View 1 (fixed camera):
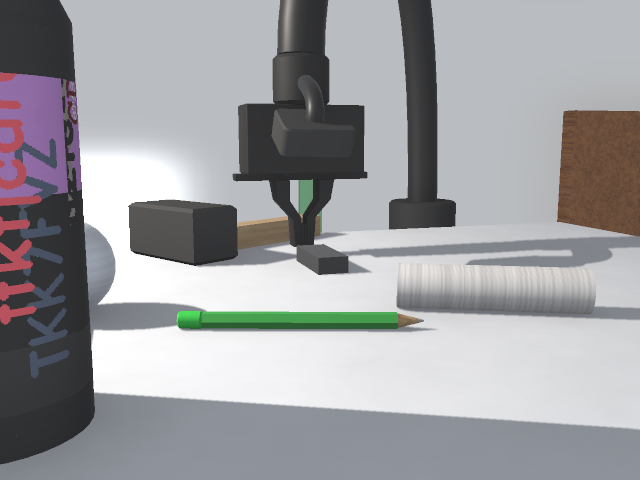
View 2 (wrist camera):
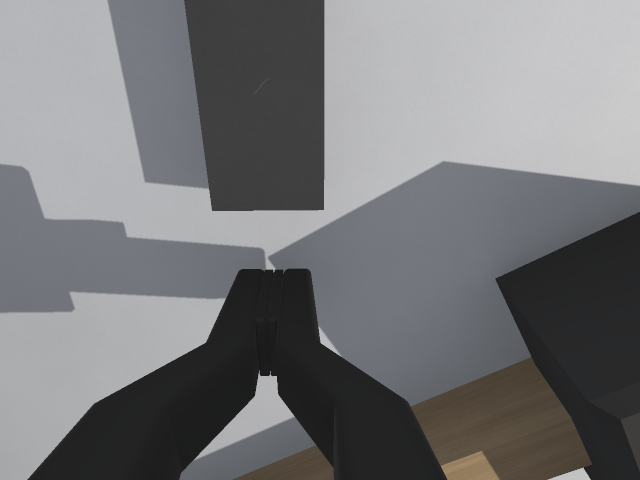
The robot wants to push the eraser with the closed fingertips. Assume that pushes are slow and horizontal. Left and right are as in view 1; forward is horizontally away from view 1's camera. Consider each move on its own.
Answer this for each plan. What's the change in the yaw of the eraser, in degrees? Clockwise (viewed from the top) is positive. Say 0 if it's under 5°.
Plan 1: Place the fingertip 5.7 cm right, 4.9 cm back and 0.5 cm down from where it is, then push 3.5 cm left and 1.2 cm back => 25
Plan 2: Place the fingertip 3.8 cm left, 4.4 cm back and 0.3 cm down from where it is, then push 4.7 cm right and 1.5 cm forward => 29
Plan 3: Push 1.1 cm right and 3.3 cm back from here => 0
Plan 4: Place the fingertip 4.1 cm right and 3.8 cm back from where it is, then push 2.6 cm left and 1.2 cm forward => -22
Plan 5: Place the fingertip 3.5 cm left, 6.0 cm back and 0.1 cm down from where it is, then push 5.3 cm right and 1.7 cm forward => 27
